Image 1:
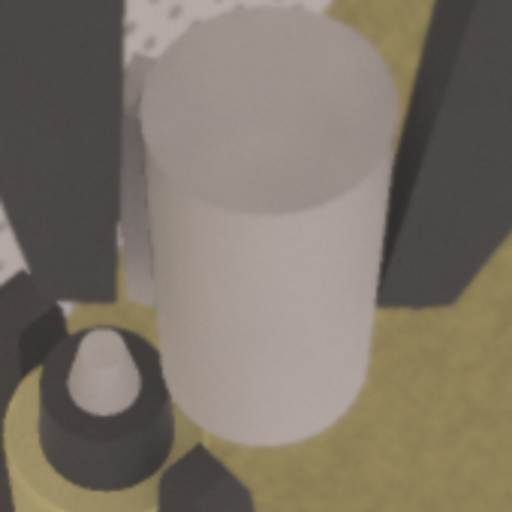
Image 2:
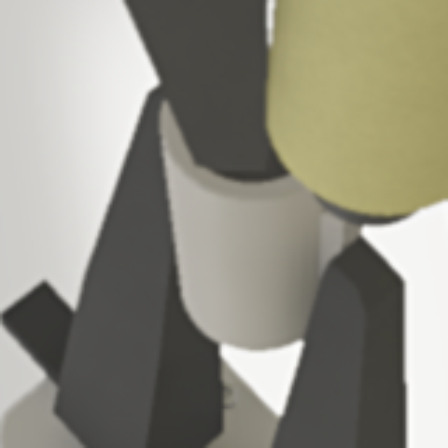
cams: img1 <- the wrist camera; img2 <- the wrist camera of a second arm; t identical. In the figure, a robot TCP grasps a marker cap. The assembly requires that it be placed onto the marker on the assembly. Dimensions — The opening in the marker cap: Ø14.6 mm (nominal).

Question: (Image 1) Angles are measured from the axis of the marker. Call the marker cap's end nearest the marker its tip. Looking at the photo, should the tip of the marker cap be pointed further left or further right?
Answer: It should be pointed further left.

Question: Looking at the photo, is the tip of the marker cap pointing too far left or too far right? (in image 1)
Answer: It's pointing too far right.

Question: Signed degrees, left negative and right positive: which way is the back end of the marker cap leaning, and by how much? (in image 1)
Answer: -2.7°

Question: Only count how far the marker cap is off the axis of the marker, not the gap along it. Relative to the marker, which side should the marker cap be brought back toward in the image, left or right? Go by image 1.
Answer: Left

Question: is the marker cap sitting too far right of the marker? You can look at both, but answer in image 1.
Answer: yes

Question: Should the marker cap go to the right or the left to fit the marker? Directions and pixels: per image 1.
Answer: It should go to the left.

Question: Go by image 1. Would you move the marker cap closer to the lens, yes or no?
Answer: No

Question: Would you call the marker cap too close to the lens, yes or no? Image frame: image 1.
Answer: Yes
